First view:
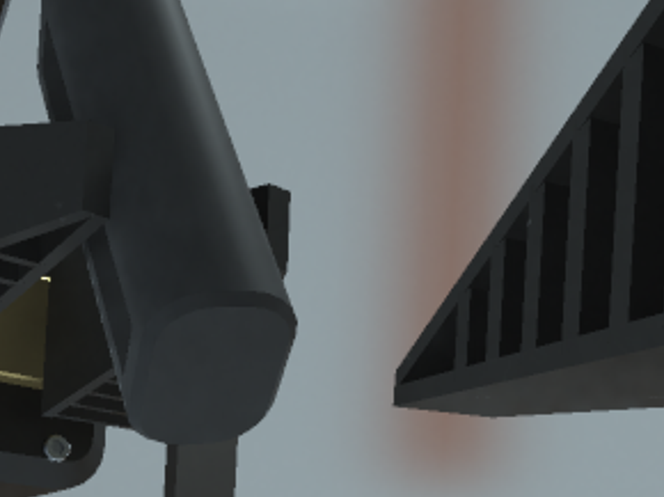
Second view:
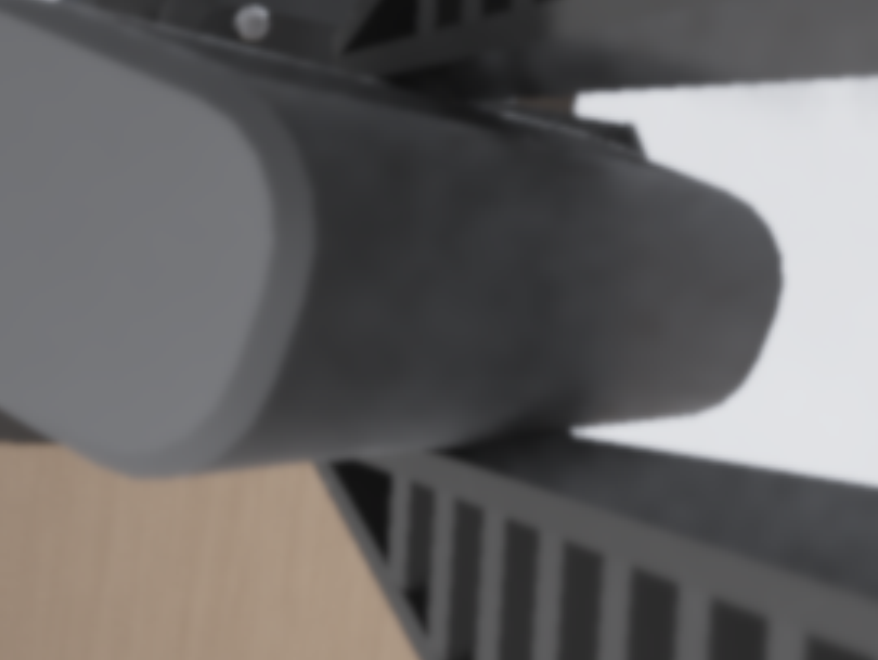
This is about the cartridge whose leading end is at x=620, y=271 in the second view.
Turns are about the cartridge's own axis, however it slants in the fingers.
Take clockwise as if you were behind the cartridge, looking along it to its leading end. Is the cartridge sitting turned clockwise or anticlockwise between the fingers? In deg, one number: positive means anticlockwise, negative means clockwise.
-18.9
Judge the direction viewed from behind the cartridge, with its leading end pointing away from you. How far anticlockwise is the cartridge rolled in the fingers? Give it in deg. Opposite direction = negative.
-18.9
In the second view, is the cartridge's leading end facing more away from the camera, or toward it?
away
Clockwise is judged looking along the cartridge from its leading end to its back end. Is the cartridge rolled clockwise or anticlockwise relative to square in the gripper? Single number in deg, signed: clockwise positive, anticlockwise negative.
-18.9
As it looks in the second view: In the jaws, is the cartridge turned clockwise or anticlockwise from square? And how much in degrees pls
18.9° clockwise
